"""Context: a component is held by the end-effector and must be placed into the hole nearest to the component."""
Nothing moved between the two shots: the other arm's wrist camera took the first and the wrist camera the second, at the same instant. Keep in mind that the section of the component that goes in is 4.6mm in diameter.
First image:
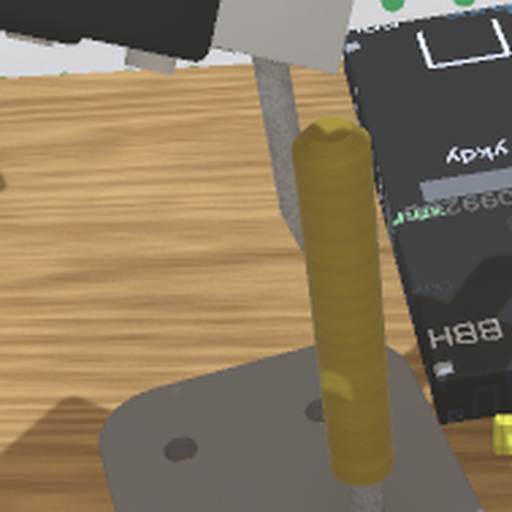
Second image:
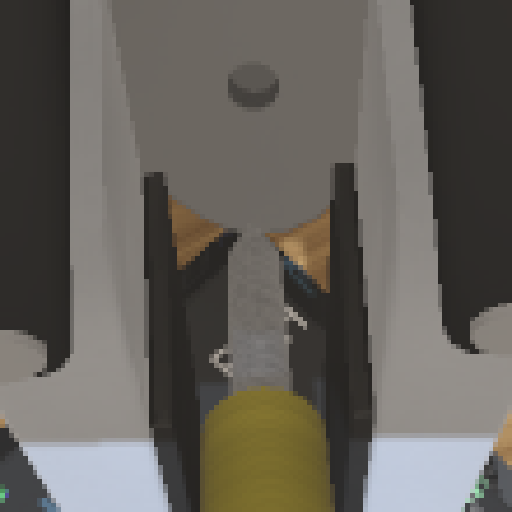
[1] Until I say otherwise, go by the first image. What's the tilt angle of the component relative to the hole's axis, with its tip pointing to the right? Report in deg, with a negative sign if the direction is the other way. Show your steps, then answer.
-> Tip at [303, 248]
30 mm back along its center line: [270, 62]
If it were straight, that would be at [280, 66]
The difference has a component of 9.5 px to the left
At about 7.74 px/mm, that's 9.5 / 7.74 = 1.2 mm
Its tail end leans asin(1.2 / 30) = 2° that way, so its tip points to the right
So: 2
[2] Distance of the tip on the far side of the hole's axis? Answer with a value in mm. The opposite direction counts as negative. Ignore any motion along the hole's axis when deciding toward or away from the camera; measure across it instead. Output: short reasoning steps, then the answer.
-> The first image: tip at [303, 248], hole at [322, 410]
The second image: tip at [251, 226], hole at [253, 86]
Let g be the gap along the axis, d the offset away from the first image's camera, and s the offset to the right in the first image
s ≈ 0.1 mm
In the first image it looks 23.4 mm out along the axis: 0.7 g + 0.71 d = 23.4
In the second image it looks 1.0 mm across the axis (right is positive): 0.73 d - 0.69 s = 1.0
Solving: g = 31.9 mm, d = 1.5 mm
So: 1.5
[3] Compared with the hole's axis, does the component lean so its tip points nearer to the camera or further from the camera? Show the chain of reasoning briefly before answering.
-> Tip at [303, 248]
30 mm back along its center line: [270, 62]
If it were straight, that would be at [280, 66]
The difference has a component of 5.3 px further from the camera
At about 4.16 px/mm, that's 5.3 / 4.16 = 1.3 mm
Its tail end leans asin(1.3 / 30) = 2° that way, so its tip points nearer to the camera
So: nearer
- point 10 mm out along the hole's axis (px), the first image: [316, 365]
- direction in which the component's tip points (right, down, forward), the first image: [0.17, 0.71, 0.68]
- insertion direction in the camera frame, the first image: [0.13, 0.69, 0.71]
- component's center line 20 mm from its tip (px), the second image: [257, 337]
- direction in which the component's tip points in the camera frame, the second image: [-0.01, -0.66, 0.75]
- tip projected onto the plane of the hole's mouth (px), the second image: [262, 96]
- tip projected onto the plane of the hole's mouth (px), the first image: [322, 403]
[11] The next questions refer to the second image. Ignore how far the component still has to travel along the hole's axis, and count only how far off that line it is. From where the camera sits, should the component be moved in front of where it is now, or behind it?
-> in front
